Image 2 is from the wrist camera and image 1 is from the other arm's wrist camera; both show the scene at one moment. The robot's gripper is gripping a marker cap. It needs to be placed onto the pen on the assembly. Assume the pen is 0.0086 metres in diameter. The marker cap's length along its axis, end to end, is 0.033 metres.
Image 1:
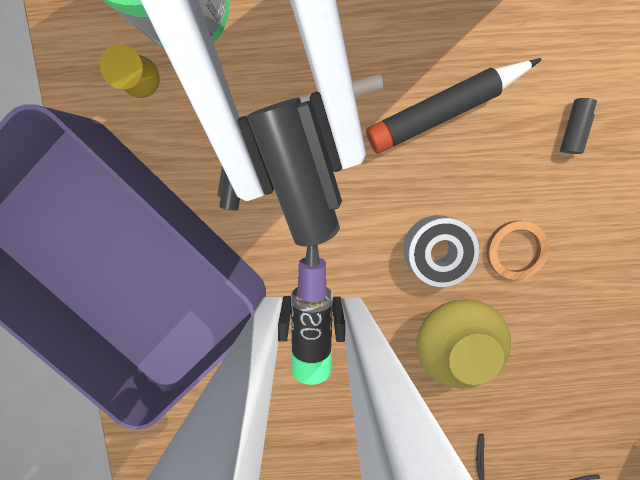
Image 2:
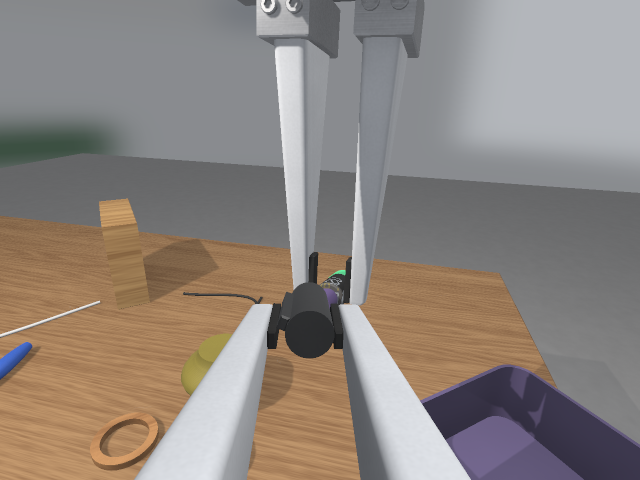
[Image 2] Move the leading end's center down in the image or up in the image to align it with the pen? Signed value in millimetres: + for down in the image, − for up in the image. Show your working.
Leading end at (309, 300), pen at (314, 310)
Gap along the axis ≈ 4.1 mm
Pushed straight on, it lands at (312, 297)
Its miss has a component of 13.6 px up in the image
Scale that way ≈ 2.77 px/mm
Offset = 13.6 / 2.77 = 4.9 mm
Answer: 4.9
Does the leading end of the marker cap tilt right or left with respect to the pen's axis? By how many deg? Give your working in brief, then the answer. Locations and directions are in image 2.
Leading end at (309, 300)
30 mm back along its center line: (309, 330)
If it were straight, that would be at (274, 327)
The difference has a component of 33.3 px right
At about 3.59 px/mm, that's 33.3 / 3.59 = 9.3 mm
Its back end leans asin(9.3 / 30) = 18° that way, so its leading end points left
Answer: 18° left
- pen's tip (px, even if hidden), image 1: (312, 240)
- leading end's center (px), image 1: (317, 234)
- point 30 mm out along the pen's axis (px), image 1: (313, 129)
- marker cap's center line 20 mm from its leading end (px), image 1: (292, 162)
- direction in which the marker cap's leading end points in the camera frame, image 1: [0.29, 0.86, 0.43]
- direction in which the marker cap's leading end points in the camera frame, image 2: [-0.04, -0.11, 0.99]
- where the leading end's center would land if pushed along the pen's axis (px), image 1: (316, 248)
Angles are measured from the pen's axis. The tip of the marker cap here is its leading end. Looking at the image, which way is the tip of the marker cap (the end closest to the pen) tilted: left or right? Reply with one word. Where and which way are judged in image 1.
right
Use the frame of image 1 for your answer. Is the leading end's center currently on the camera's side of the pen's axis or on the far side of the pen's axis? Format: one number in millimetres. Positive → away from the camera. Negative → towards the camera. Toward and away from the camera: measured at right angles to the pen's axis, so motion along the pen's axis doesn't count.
-4.8
